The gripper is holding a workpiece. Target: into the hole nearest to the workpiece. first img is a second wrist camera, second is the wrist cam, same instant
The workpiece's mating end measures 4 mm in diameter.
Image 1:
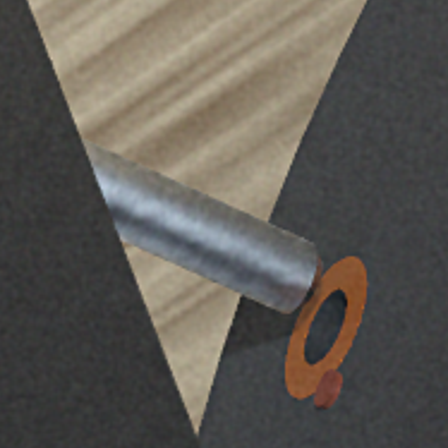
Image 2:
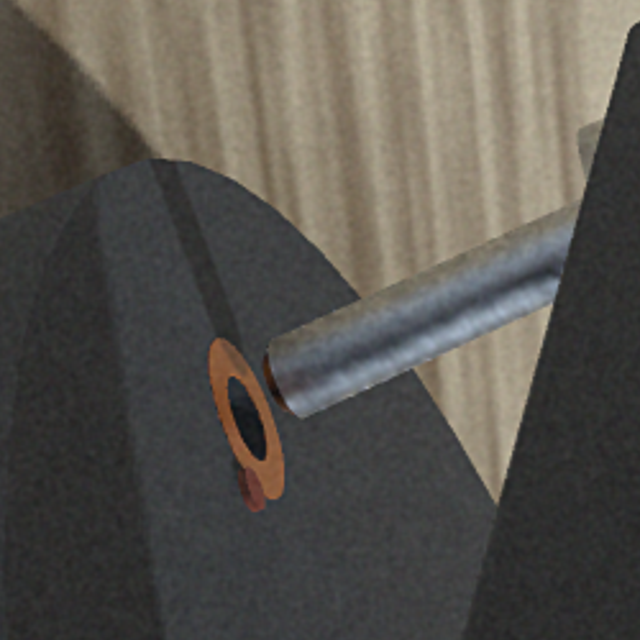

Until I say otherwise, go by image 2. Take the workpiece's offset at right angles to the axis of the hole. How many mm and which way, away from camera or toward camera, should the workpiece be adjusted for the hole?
2.1 mm toward the camera.
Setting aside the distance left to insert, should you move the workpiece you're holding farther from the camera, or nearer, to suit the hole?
Nearer
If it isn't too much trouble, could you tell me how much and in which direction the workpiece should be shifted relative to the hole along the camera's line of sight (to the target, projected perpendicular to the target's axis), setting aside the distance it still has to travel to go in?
2.1 mm toward the camera
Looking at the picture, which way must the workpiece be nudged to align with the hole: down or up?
Down
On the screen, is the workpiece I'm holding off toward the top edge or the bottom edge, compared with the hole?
top
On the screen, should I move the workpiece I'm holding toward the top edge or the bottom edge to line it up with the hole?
bottom
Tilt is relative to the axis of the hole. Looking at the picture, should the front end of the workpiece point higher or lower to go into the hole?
higher
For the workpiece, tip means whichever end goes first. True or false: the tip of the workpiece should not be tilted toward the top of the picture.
False
